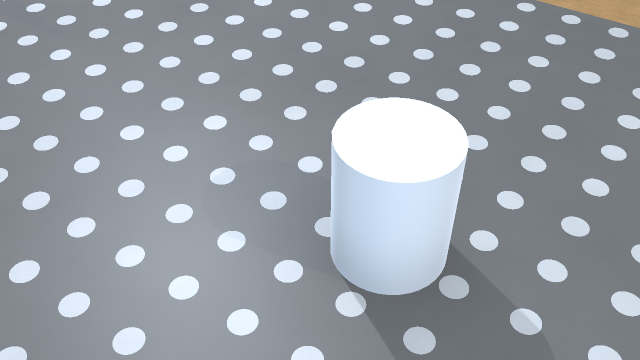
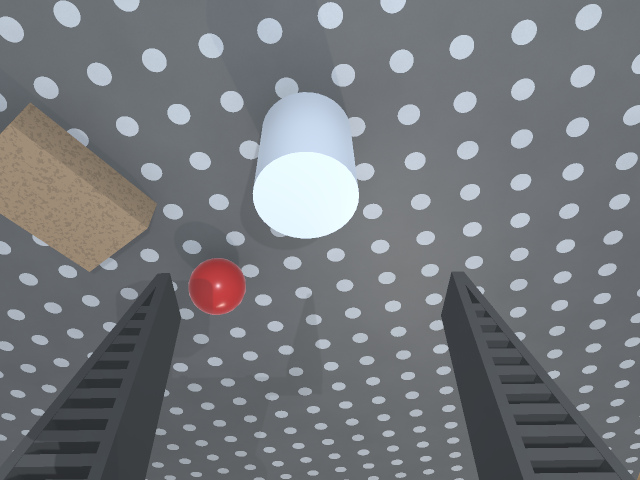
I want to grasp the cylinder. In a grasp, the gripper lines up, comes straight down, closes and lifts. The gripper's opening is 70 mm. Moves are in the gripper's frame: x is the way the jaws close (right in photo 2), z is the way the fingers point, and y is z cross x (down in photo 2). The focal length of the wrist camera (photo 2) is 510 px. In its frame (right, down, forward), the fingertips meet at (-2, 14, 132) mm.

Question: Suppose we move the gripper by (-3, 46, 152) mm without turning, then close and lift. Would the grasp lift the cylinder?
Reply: Yes.

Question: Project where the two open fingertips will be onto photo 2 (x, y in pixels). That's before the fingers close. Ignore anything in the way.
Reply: (240, 150) and (369, 150)

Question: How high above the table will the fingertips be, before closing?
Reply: 32 mm
